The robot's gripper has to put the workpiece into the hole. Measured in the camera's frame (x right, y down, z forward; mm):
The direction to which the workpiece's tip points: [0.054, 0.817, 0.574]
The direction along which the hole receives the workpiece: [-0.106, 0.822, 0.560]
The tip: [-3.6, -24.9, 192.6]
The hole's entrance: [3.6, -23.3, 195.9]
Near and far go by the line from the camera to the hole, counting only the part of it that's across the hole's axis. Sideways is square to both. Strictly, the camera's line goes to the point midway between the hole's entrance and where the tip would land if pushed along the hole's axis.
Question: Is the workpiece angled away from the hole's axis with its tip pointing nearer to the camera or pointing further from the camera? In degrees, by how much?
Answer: further, 1 degree
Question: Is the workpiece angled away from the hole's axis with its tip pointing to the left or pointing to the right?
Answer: right
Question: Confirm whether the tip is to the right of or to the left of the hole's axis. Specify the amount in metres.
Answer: left, 0.0074 m
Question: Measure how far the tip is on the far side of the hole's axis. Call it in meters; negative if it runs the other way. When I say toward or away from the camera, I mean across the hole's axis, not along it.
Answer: -0.0022
